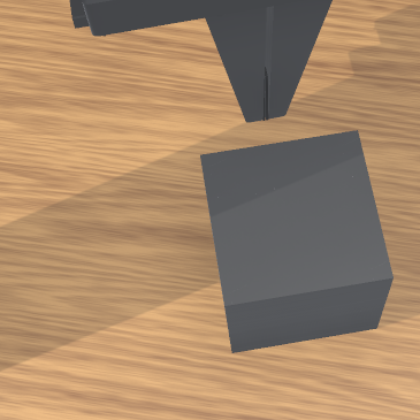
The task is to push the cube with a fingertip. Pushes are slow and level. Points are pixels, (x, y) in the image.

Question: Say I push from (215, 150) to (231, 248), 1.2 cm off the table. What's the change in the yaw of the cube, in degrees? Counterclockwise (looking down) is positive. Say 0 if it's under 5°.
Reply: 16
